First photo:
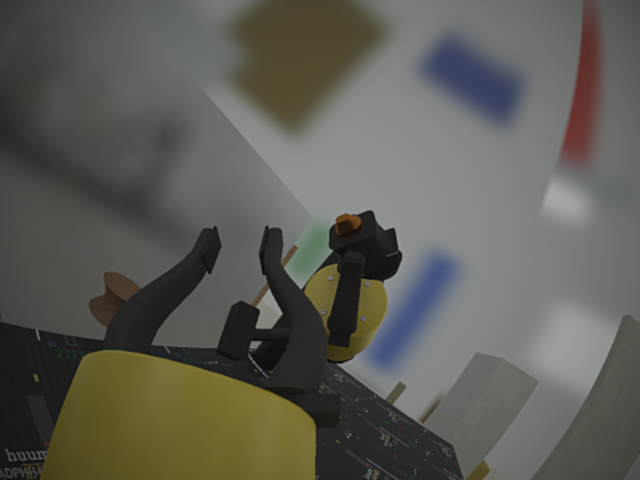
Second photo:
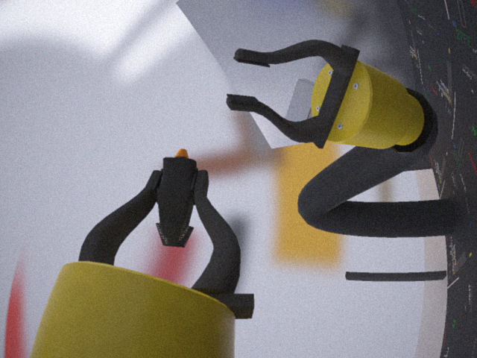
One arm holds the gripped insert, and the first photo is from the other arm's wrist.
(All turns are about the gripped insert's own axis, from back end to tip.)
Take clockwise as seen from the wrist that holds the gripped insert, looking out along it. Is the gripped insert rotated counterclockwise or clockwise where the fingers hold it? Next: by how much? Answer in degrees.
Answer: 9° clockwise
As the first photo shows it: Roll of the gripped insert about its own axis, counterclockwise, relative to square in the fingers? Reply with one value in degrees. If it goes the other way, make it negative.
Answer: 9
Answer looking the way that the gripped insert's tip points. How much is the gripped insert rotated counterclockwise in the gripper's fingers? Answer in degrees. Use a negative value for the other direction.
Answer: -9
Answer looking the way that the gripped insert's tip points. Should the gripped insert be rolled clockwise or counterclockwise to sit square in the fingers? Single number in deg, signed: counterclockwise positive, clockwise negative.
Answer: 9
